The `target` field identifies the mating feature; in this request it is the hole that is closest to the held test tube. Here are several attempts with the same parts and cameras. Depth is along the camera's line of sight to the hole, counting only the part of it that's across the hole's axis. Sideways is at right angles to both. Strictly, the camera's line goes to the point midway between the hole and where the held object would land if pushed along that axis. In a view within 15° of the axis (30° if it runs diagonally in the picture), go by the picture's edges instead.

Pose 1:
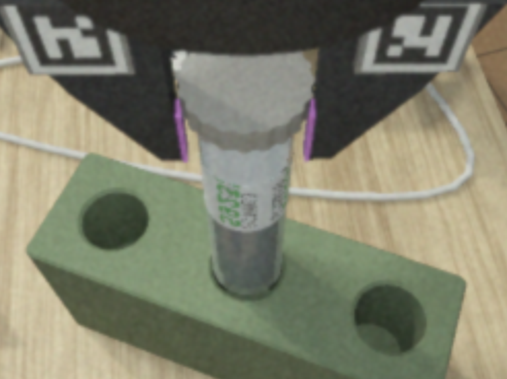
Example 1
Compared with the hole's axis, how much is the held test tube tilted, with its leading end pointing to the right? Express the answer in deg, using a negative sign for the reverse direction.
0
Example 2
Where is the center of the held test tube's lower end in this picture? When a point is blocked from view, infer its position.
[247, 264]
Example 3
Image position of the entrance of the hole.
[247, 265]

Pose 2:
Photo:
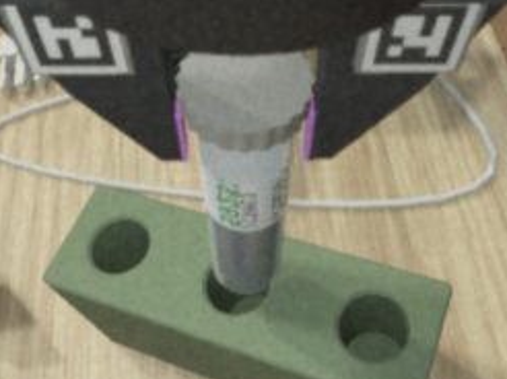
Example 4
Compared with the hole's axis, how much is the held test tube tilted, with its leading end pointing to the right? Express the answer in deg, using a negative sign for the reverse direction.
-9
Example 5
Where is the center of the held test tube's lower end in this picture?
[247, 264]
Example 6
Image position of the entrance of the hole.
[237, 282]

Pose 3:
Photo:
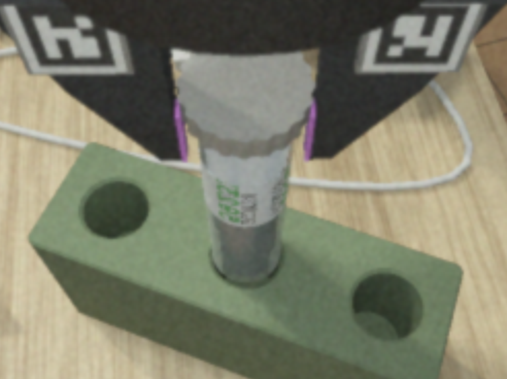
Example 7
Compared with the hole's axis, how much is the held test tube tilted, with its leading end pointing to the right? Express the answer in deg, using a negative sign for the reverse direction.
0
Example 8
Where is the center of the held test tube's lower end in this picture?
[246, 251]
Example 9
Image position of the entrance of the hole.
[246, 253]

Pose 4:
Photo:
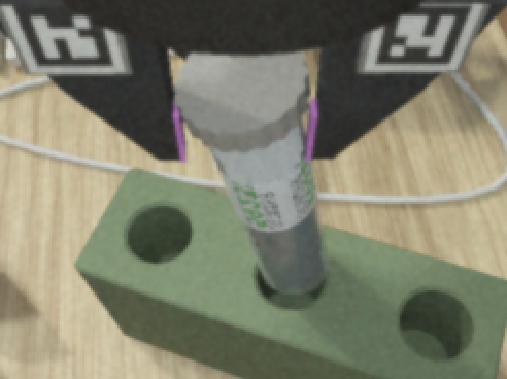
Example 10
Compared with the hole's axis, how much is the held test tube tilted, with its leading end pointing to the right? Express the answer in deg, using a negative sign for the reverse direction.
7
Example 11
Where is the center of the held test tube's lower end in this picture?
[295, 264]
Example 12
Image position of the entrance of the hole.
[291, 275]

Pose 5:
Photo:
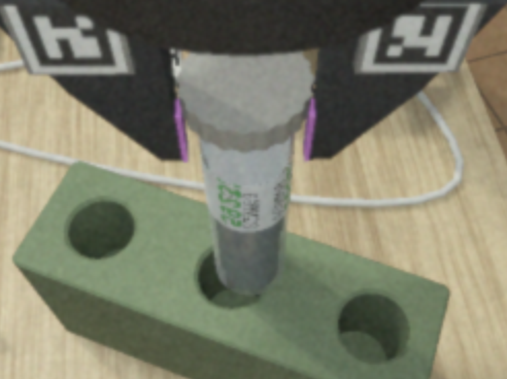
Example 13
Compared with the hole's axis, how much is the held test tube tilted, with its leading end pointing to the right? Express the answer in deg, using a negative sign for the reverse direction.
1
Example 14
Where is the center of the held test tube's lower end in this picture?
[250, 264]
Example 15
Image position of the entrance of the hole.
[232, 274]

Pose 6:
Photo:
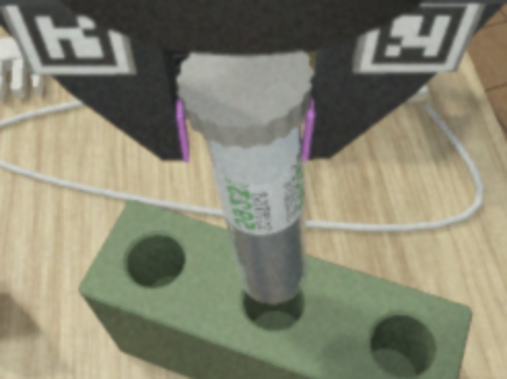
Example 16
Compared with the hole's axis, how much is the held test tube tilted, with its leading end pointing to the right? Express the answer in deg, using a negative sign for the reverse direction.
3
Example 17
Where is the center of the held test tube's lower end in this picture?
[273, 273]
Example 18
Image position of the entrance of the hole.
[274, 299]
